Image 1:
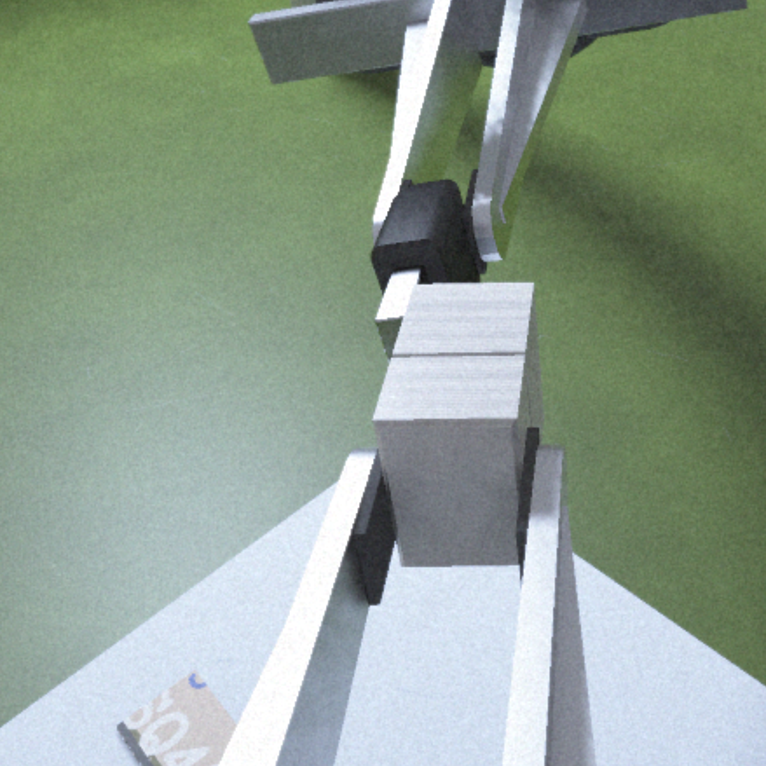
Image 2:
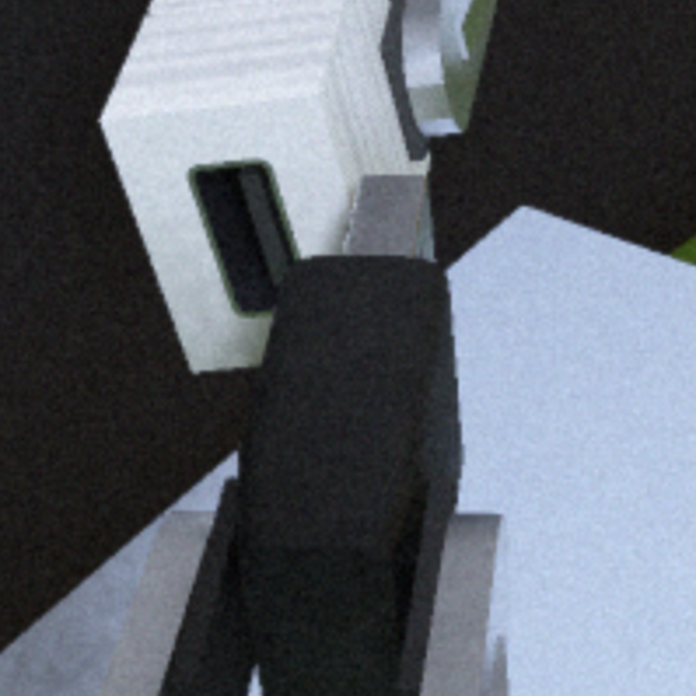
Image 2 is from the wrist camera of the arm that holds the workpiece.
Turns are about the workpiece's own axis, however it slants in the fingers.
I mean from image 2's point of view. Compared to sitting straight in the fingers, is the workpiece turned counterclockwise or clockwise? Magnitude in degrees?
0°
